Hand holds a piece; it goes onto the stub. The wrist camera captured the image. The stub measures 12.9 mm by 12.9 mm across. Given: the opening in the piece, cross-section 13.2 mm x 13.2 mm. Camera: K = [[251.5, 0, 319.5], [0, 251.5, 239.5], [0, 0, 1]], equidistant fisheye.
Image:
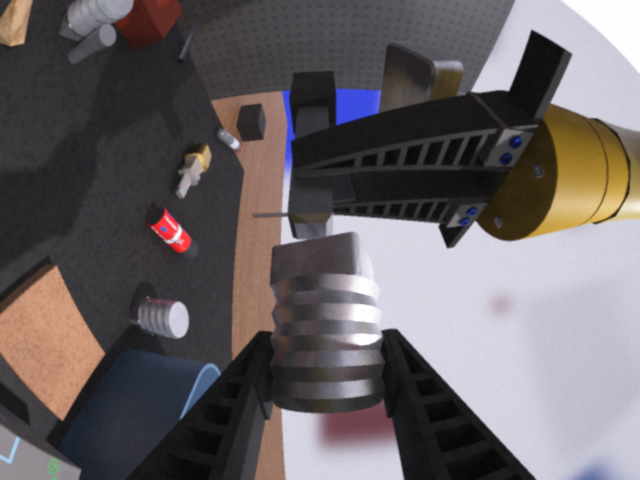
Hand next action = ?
Tilt the piece's back end 2.2 degrees toward the viewer, pivoting on its leading end. Turn it 18.4 degrees clockwise, as seen from its back end. Shift the piece 4.3 mm to the left and 3.4 mm toward the viewer. Then slide it straight on.

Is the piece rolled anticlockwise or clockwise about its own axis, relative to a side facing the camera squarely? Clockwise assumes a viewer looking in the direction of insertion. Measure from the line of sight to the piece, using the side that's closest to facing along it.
Anticlockwise

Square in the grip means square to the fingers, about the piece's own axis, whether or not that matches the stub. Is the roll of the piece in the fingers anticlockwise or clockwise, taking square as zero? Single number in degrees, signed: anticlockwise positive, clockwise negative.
18.4

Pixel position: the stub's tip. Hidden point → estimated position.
(311, 231)

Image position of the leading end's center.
(325, 256)

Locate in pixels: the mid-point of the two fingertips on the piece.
(328, 350)

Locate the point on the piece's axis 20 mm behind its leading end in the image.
(327, 324)

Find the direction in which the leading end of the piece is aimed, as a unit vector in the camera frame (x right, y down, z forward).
[-0.01, -0.88, 0.47]

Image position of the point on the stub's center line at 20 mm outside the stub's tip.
(310, 296)

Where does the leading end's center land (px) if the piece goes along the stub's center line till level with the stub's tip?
(325, 237)
